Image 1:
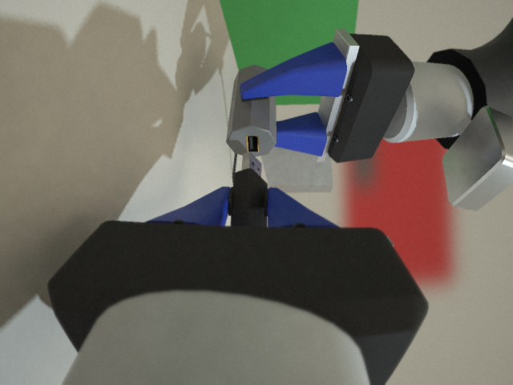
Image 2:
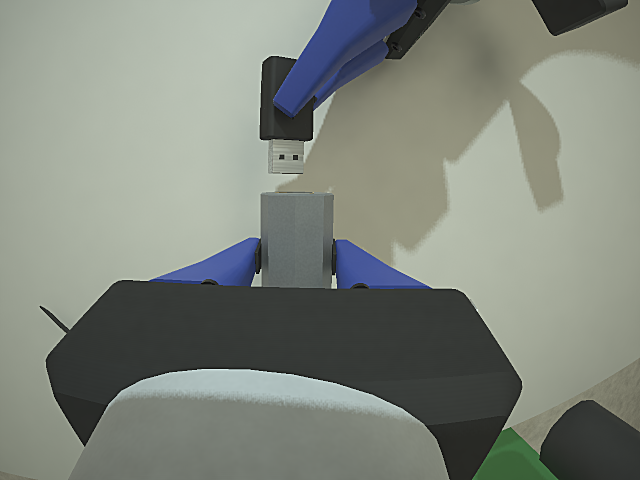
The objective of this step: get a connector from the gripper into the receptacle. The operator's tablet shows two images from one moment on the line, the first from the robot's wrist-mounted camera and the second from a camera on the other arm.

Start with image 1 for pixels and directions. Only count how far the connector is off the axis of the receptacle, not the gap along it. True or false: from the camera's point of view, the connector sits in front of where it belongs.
False
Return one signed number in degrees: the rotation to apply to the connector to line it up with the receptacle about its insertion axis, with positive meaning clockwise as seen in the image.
29
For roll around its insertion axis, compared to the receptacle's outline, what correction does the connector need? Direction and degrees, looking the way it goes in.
Clockwise 29°
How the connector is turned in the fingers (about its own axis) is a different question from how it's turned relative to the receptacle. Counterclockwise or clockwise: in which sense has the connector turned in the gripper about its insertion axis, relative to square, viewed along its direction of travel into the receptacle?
Counterclockwise
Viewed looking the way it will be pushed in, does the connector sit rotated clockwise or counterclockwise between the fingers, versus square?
counterclockwise
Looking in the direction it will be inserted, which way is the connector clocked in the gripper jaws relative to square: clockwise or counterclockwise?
Counterclockwise
